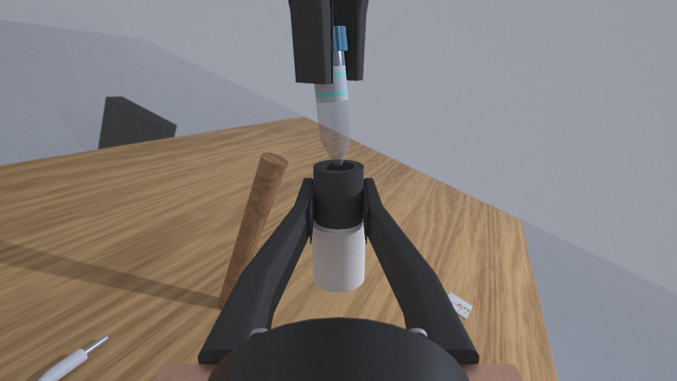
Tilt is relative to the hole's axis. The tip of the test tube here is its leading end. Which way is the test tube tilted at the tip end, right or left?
Right
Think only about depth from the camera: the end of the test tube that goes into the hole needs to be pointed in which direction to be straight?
Away from the camera
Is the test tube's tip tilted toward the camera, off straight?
Yes.
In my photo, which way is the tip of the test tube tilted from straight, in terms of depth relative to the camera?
Toward the camera
